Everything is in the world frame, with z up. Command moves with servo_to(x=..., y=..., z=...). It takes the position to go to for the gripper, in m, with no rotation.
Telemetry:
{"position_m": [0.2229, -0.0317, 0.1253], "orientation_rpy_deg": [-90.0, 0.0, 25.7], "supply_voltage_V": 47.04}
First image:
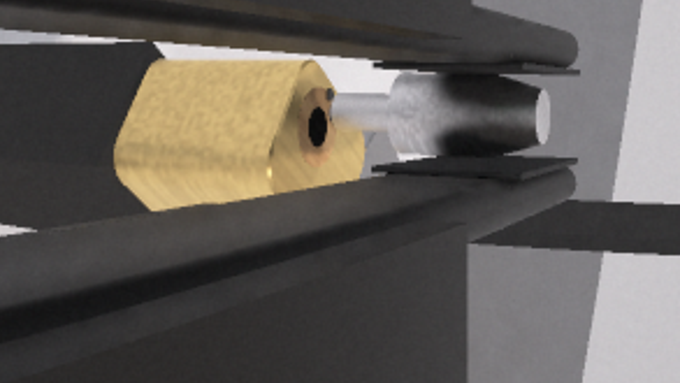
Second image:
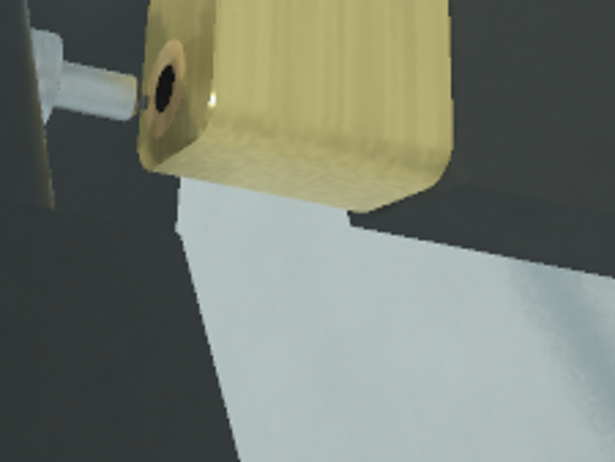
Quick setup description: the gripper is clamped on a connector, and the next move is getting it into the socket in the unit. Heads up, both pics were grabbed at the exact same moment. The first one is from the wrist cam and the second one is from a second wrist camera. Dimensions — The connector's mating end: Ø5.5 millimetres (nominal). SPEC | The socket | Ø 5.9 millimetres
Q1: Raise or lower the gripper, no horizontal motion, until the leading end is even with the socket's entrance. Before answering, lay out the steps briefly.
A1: Now at [0.2229, -0.0317, 0.1253]
Move by [0.0000, 0.0000, -0.0029]
x: 0.2229 + 0.0000 = 0.2229
y: -0.0317 + 0.0000 = -0.0317
z: 0.1253 - 0.0029 = 0.1224
=> servo_to(x=0.2229, y=-0.0317, z=0.1224)
